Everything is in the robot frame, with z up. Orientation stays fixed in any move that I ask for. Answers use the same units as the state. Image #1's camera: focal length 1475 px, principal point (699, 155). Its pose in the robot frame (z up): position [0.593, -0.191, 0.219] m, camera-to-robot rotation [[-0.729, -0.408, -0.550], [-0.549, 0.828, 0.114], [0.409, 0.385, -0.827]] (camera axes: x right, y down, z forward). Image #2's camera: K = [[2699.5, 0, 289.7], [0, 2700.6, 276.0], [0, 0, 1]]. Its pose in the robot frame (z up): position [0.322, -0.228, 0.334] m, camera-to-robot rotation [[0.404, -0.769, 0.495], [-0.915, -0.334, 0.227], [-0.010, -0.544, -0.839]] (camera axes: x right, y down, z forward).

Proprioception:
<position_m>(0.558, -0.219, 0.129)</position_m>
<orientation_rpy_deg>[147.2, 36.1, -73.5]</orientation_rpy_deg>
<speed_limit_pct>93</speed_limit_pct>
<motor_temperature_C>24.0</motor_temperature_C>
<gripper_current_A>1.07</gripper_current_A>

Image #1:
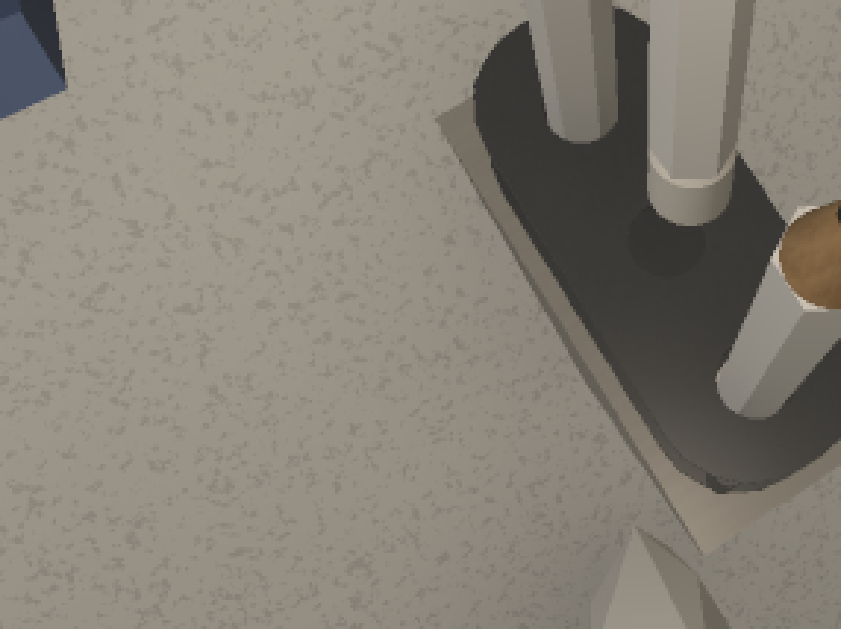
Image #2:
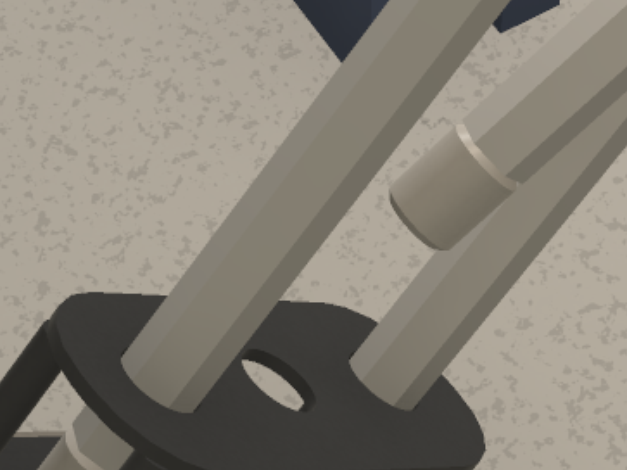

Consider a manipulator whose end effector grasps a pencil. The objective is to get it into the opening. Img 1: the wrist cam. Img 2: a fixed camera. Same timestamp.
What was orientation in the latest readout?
[147.2, 36.1, -73.5]
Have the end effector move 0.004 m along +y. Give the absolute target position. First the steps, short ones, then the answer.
Now at (0.558, -0.219, 0.129)
Move by (0.000, 0.004, 0.000)
x: 0.558 + 0.000 = 0.558
y: -0.219 + 0.004 = -0.215
z: 0.129 + 0.000 = 0.129
Answer: (0.558, -0.215, 0.129)
